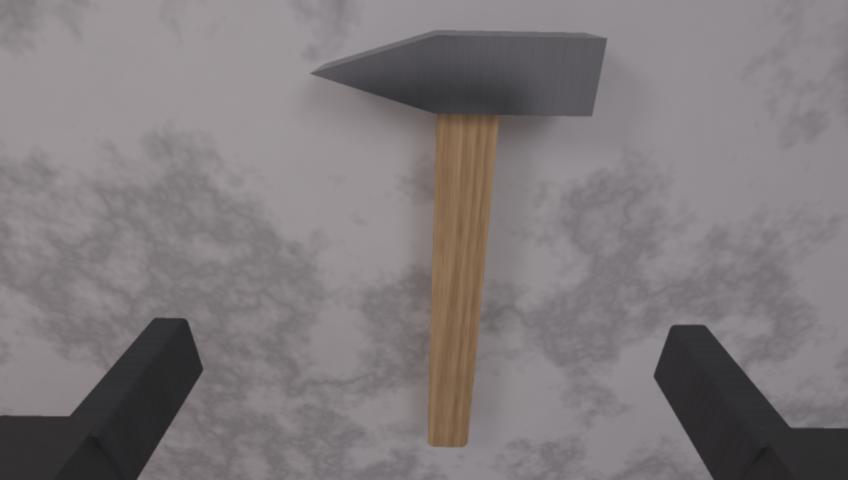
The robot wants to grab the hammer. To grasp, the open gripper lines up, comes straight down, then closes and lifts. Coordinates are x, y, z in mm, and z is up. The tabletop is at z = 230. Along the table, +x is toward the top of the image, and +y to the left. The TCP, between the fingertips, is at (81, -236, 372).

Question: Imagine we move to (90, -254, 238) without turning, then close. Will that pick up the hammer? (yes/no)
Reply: yes

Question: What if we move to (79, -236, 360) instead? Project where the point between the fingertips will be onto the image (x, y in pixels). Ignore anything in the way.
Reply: (427, 323)

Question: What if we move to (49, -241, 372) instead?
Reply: (446, 439)
